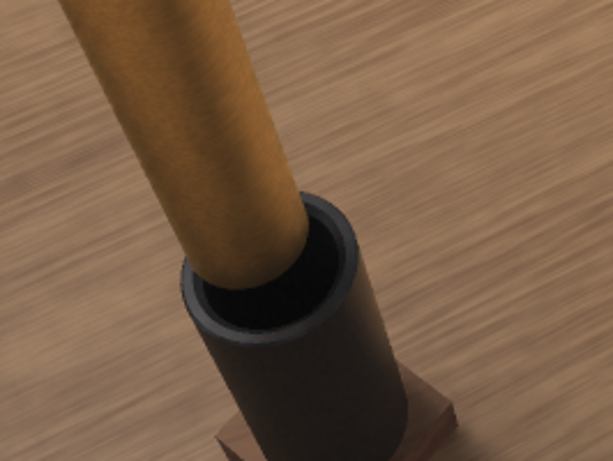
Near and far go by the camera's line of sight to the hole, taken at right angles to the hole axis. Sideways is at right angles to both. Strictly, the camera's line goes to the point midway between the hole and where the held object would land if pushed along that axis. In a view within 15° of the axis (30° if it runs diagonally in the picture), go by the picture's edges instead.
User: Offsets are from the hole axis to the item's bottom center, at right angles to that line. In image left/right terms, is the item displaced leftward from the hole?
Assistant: Yes
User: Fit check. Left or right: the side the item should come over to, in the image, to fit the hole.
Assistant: Right
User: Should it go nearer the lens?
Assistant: Yes
